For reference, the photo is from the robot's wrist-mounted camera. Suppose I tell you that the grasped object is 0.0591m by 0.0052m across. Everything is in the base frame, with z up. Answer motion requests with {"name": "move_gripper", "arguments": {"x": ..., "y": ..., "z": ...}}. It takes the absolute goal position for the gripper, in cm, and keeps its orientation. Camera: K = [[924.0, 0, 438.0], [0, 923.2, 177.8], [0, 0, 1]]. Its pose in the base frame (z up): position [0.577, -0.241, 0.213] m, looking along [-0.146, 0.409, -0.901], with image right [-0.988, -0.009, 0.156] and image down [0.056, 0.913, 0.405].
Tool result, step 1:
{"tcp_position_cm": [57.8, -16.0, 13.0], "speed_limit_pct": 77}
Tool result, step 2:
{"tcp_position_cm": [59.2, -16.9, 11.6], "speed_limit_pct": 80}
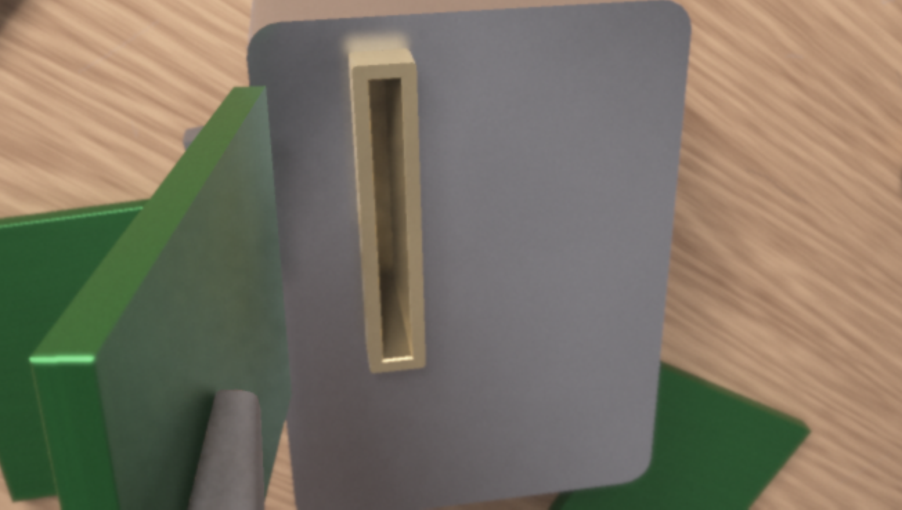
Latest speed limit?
80%
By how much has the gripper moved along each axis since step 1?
[1.4, -0.9, -1.4]
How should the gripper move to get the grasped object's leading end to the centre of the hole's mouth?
{"name": "move_gripper", "arguments": {"x": 56.9, "y": -16.6, "z": 10.5}}
